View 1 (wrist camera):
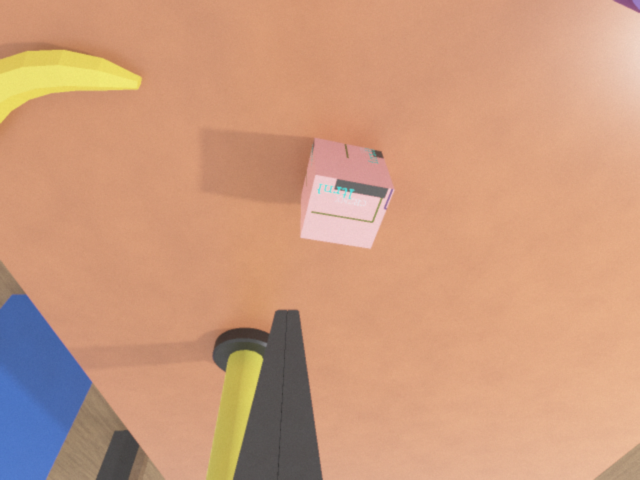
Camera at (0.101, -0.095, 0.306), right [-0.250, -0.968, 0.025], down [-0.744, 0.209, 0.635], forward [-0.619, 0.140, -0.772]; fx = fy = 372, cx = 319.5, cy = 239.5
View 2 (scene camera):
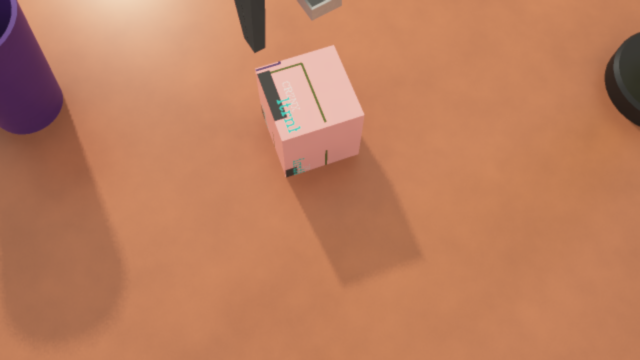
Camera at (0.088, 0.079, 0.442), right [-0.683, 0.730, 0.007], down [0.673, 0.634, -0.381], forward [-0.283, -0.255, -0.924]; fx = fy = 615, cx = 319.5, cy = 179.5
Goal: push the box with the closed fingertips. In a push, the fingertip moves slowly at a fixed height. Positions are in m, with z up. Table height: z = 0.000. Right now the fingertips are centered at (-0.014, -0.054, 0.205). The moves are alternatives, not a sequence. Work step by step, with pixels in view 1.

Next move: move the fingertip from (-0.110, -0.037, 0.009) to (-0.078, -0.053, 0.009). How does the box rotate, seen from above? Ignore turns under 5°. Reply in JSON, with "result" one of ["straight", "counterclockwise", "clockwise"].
Center of mass: (342, 192)
Path: (308, 221) to (316, 190)
Looking along the push, its line passes 0.019 m left of the center of mass.
Pushing on the left turns it clockwise.
Answer: {"result": "clockwise"}

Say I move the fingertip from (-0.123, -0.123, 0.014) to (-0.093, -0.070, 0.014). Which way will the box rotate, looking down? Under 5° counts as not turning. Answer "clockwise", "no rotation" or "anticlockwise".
Center of mass: (342, 192)
Path: (397, 215) to (337, 202)
Looking along the push, its line passes 0.022 m left of the center of mass.
Pushing on the left turns it clockwise.
Answer: clockwise
